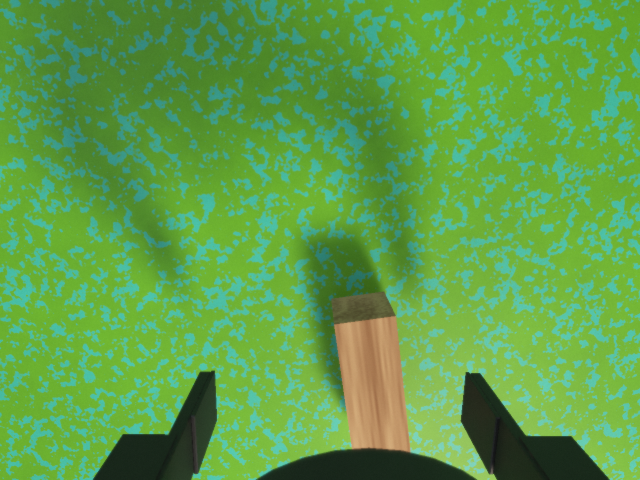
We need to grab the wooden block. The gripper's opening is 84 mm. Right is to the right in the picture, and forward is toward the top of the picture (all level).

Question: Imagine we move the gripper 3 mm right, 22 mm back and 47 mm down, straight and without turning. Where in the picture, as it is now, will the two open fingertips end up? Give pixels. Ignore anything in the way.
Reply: (248, 378) and (431, 379)

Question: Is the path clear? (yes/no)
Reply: no
